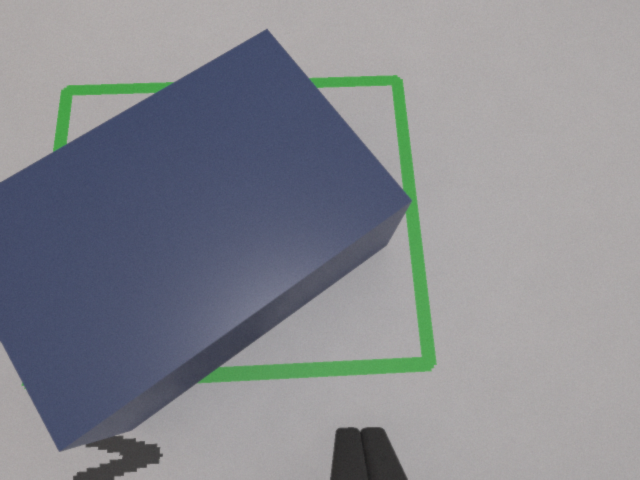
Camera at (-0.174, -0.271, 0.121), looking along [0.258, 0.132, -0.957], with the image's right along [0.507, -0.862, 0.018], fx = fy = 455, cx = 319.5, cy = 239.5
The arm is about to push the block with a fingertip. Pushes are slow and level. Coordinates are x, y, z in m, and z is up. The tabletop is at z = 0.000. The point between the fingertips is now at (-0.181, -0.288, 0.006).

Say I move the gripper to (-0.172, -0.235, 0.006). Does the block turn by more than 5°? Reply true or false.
true

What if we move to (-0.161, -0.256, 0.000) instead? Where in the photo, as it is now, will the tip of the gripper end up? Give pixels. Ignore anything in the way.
(289, 302)

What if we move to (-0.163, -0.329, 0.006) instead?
(549, 466)
